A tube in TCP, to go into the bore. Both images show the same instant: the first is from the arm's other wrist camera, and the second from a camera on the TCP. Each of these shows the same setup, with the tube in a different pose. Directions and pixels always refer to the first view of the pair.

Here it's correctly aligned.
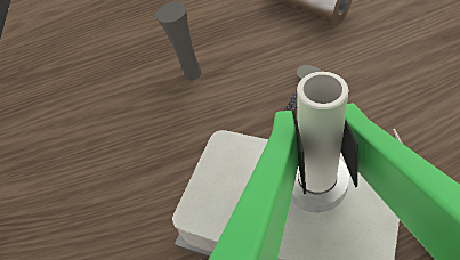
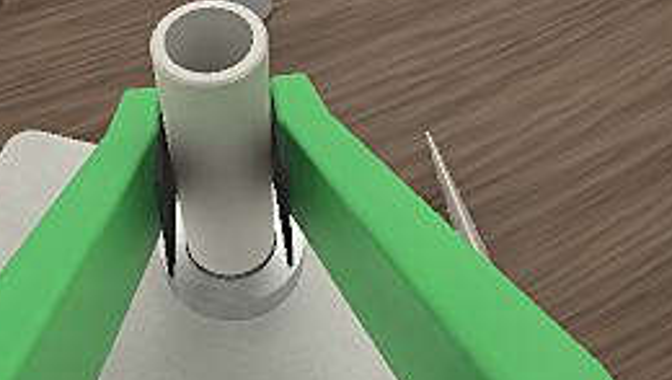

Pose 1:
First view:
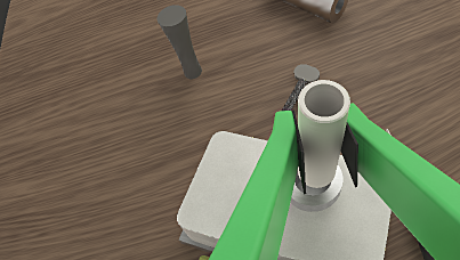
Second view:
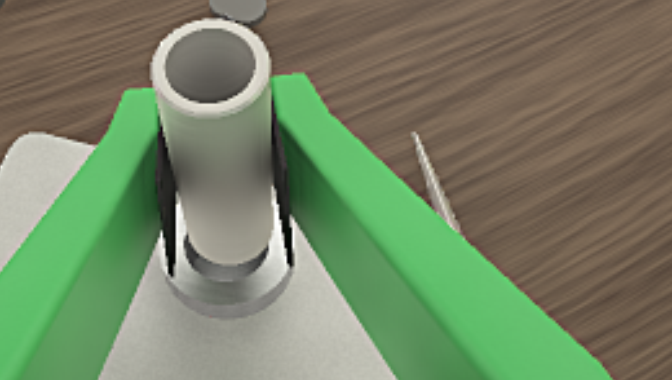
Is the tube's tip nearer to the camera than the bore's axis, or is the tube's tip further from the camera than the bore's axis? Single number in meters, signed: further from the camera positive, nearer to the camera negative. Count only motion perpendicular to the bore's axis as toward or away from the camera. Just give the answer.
-0.001
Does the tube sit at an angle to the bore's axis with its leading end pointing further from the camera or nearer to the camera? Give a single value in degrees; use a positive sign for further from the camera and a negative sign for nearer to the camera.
4
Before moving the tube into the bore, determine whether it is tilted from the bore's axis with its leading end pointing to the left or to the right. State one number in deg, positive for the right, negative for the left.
-1
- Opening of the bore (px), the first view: (313, 178)
